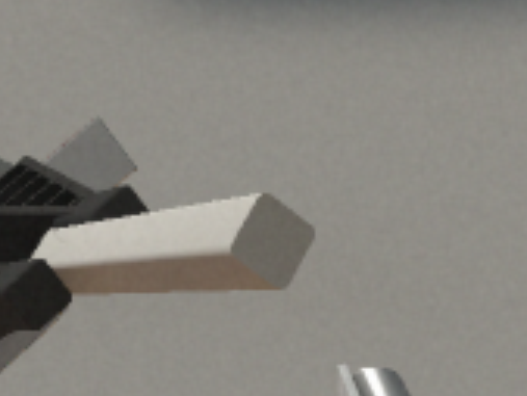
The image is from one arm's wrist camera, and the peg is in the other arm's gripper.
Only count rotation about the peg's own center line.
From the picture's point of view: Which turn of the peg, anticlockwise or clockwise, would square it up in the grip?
Clockwise

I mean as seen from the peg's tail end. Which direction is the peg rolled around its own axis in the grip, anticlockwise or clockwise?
Clockwise

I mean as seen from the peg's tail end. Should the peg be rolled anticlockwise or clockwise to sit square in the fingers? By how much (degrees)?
Anticlockwise, 18°

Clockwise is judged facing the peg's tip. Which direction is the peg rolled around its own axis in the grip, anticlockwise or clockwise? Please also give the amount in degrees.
Anticlockwise, 18°

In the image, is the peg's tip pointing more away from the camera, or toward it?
Toward
